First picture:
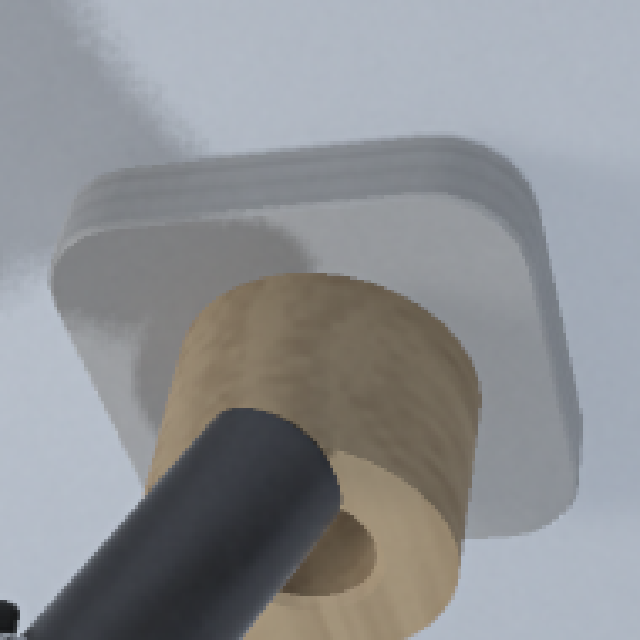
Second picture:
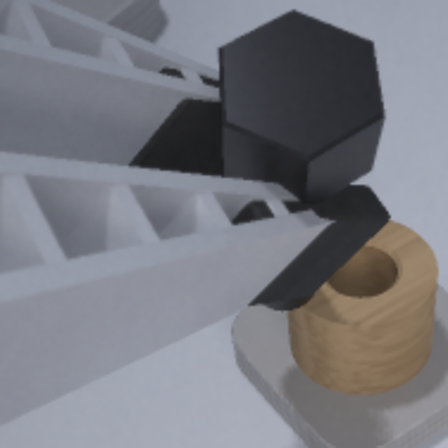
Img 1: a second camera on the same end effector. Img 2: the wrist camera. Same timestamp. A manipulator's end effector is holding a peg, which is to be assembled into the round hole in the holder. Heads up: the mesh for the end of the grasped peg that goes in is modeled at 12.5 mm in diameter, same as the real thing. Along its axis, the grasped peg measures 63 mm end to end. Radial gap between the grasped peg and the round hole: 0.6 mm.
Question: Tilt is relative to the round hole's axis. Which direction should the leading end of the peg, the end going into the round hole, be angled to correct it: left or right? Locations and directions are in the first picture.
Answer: left

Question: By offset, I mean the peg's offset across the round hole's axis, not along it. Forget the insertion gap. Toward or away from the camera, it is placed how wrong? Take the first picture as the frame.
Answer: Too much toward the camera

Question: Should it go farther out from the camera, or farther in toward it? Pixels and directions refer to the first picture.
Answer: Farther out from the camera, 15.2 mm.

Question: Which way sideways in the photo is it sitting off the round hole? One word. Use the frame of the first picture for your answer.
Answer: left

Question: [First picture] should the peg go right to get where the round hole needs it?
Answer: yes

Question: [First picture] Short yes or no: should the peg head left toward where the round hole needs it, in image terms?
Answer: No
